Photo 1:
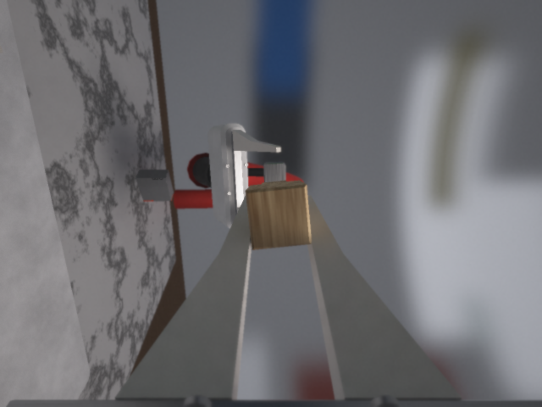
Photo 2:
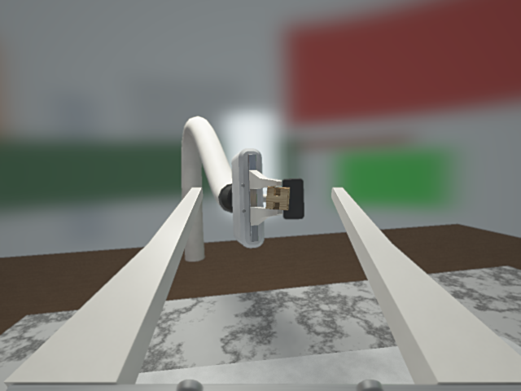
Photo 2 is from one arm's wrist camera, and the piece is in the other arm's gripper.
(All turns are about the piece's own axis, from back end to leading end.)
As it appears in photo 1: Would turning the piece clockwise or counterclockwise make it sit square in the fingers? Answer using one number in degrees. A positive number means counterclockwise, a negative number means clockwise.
-6
